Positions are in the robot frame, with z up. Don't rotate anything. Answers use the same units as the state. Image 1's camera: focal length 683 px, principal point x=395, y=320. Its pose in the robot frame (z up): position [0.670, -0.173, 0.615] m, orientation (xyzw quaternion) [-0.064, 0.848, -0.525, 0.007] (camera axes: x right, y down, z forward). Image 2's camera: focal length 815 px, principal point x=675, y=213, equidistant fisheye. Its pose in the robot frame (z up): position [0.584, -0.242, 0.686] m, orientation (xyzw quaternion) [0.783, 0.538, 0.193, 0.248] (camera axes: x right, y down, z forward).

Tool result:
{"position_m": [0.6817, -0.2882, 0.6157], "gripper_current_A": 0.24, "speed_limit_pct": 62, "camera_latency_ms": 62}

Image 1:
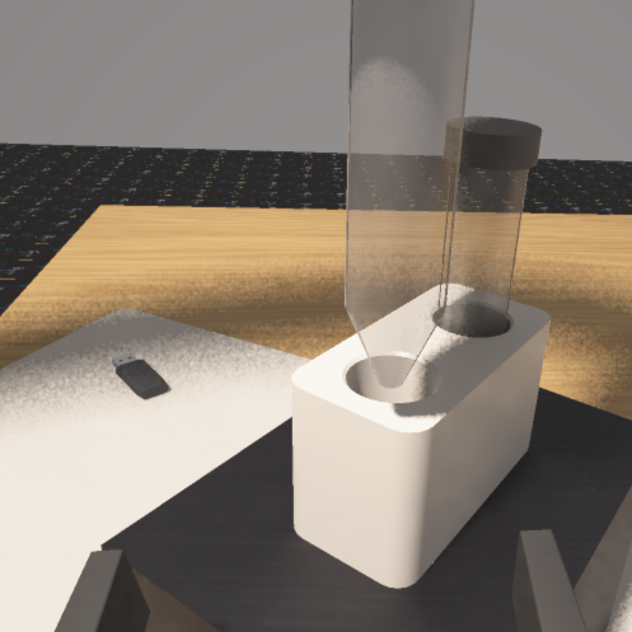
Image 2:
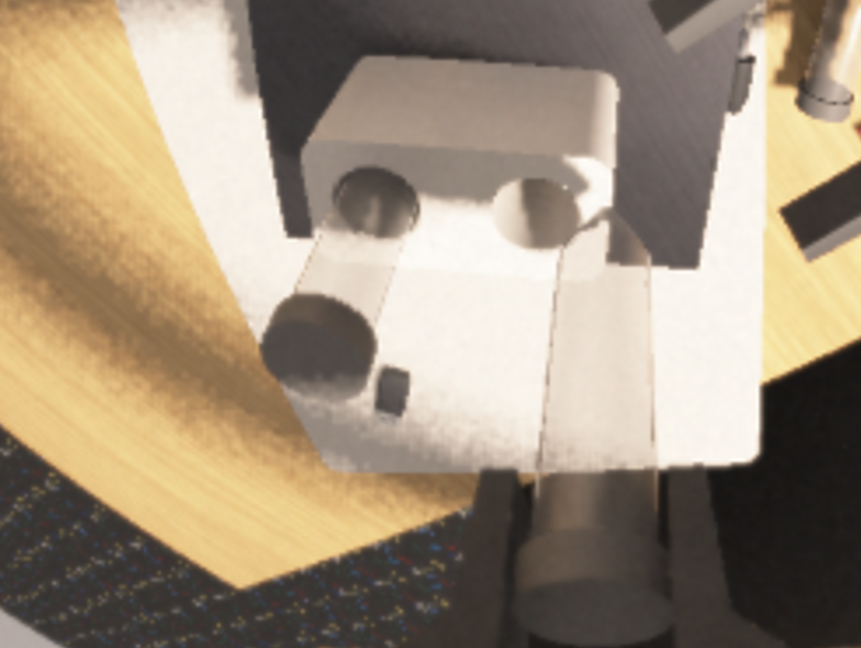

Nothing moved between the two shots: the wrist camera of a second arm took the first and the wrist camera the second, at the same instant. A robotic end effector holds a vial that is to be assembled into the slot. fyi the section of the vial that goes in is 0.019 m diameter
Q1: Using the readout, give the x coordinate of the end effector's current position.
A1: 0.6817
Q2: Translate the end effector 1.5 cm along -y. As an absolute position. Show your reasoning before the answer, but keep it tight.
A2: Now at [0.6817, -0.2882, 0.6157]
Move by [0.0000, -0.0150, 0.0000]
x: 0.6817 + 0.0000 = 0.6817
y: -0.2882 - 0.0150 = -0.3032
z: 0.6157 + 0.0000 = 0.6157
So: [0.6817, -0.3032, 0.6157]
